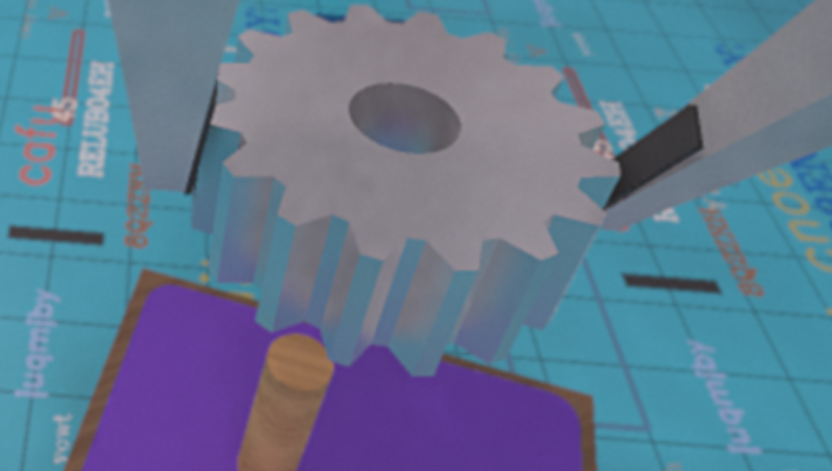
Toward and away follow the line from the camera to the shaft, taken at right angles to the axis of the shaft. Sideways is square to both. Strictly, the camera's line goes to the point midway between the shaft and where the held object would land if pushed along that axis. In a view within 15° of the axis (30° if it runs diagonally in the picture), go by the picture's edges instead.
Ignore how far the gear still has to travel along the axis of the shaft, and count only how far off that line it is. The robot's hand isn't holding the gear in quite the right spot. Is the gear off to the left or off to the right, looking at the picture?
It's off to the right.
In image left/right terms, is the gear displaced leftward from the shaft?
No
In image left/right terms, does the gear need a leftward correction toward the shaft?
Yes
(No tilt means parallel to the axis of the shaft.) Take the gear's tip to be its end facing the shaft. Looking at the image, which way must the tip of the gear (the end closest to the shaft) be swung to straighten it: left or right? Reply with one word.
left
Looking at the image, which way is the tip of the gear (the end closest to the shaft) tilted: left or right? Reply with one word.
right
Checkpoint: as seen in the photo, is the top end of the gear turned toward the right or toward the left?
left
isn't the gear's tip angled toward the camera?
yes
